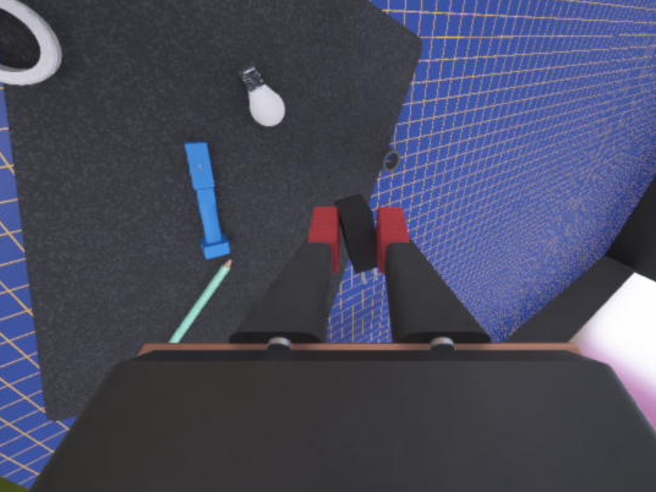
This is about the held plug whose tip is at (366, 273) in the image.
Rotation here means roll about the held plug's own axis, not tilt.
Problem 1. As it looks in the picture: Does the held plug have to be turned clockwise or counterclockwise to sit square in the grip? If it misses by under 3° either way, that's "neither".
Clockwise
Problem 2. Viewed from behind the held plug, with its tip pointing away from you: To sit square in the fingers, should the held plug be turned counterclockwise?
No
